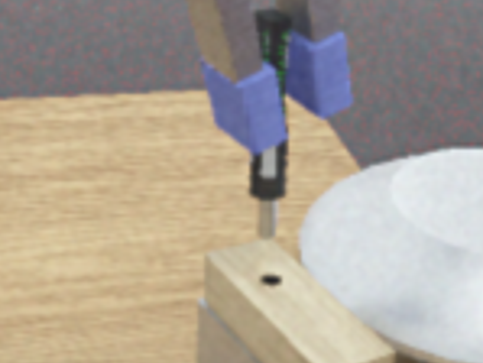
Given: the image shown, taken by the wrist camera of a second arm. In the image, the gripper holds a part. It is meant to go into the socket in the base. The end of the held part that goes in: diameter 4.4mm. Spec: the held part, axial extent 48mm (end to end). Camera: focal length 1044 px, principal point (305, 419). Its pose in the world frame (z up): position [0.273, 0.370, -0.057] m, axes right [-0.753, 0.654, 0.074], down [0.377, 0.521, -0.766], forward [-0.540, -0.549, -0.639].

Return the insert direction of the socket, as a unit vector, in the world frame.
[0.00, 0.00, -1.00]
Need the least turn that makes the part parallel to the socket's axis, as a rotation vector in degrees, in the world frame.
[-2, 0, 0]
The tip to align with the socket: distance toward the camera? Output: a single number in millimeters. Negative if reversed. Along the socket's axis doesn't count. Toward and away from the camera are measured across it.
15.0
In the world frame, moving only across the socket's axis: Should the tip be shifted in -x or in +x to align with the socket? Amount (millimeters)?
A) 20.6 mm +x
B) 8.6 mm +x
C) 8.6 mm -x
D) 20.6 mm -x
B
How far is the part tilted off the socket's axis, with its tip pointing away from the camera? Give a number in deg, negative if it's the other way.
-0.9
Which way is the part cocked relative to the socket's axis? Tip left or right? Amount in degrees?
right, 1.5°
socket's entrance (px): (271, 280)
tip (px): (266, 234)
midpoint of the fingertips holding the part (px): (283, 115)
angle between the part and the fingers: 14.7°
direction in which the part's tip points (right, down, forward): [-0.05, 0.78, 0.63]
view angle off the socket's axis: 57.7°
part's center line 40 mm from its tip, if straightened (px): (276, 59)
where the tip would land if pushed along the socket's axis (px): (265, 243)
